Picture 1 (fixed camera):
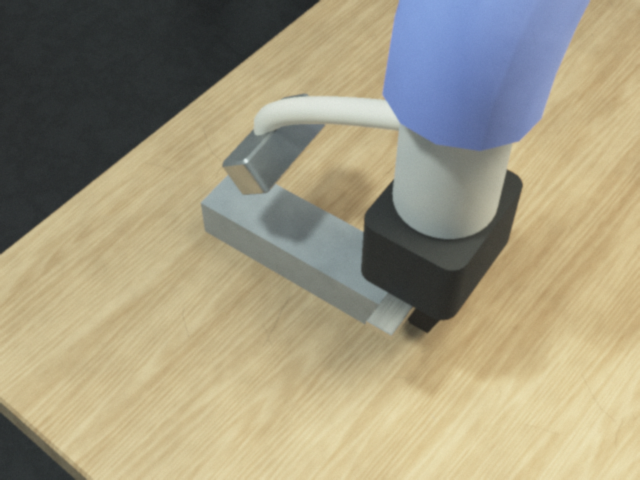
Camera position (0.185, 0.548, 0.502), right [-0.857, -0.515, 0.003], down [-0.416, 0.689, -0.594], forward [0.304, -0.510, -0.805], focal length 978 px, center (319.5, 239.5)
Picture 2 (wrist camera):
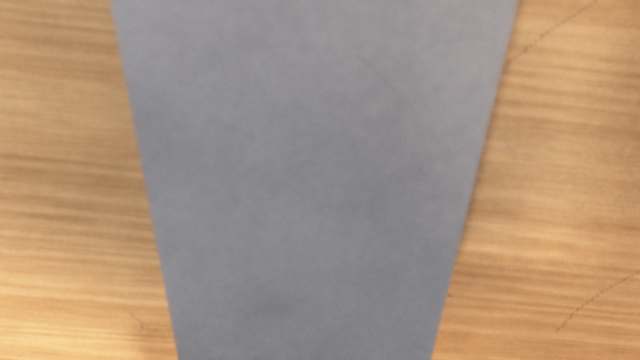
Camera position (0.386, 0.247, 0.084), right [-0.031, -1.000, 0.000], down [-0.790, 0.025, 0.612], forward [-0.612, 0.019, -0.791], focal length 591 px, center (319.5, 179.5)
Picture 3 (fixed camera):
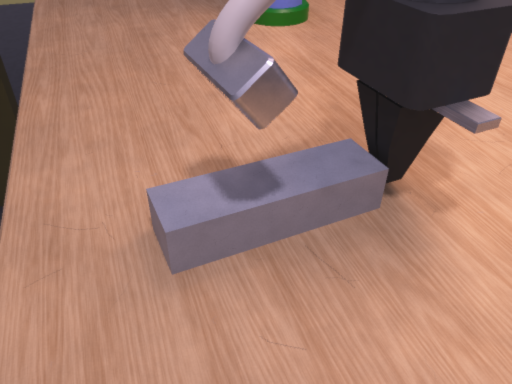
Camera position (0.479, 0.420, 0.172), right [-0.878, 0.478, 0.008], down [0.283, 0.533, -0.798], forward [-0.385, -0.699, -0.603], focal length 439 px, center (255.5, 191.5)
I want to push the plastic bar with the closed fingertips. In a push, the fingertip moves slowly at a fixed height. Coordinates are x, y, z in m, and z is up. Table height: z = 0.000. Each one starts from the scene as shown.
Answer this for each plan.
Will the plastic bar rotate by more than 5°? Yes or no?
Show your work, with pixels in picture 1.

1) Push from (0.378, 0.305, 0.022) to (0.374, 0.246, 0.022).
Center of mass: (306, 245)
Path: (250, 303) to (308, 236)
The line of the push goes through the center of mass.
That leaves almost no lever to turn it.
Answer: No

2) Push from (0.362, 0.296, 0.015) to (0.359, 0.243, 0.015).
Center of mass: (306, 245)
Path: (281, 310) to (332, 250)
Looking along the push, its line passes 0.015 m right of the center of mass.
Pushing on the right turns it counterclockwise.
Answer: Yes

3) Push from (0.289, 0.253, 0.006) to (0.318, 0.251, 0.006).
Center of mass: (306, 245)
Path: (424, 320) to (383, 297)
The line of the push goes through the center of mass.
That leaves almost no lever to turn it.
Answer: No
